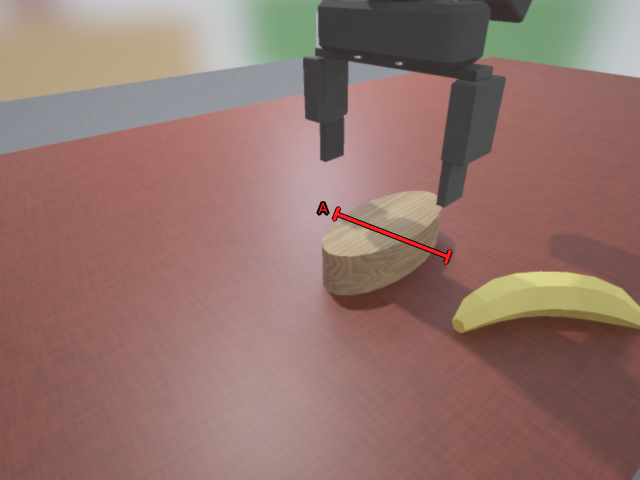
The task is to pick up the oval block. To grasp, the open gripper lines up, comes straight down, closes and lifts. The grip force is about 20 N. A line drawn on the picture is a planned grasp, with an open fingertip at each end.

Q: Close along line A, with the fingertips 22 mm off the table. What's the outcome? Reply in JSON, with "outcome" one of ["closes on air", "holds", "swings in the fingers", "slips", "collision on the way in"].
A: {"outcome": "holds"}
